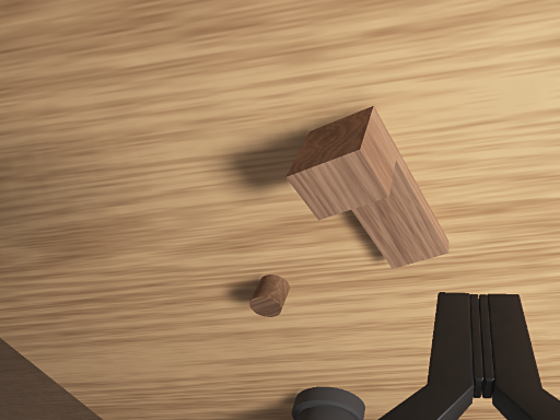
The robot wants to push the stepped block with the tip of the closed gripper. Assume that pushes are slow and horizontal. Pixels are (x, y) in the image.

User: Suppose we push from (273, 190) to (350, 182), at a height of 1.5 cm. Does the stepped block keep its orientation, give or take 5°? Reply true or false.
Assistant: true
